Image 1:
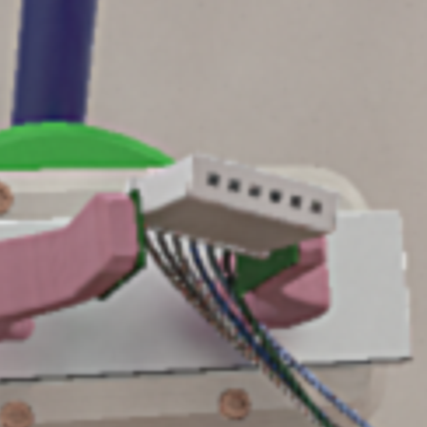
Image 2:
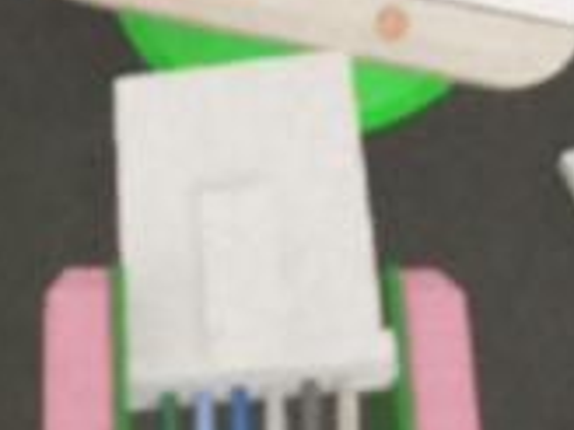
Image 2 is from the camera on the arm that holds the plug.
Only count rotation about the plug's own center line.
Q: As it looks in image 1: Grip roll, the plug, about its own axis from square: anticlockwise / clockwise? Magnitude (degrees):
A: clockwise, 15°
